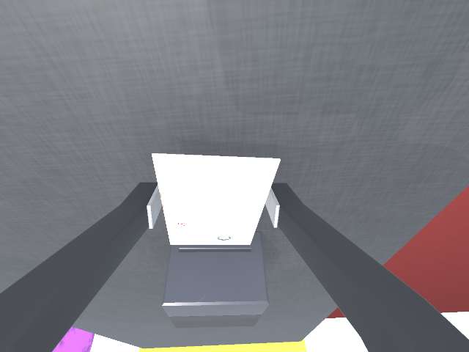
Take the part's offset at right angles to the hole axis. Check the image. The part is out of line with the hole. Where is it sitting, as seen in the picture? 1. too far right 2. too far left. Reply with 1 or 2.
2
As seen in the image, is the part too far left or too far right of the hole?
Too far left
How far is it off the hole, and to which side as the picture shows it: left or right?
3.5 mm to the left
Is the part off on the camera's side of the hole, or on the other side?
the camera's side
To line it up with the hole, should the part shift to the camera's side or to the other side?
the other side
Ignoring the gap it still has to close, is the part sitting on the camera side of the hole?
Yes
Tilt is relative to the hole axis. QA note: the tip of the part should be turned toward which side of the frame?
Right
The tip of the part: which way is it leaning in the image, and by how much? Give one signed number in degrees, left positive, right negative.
2.4°
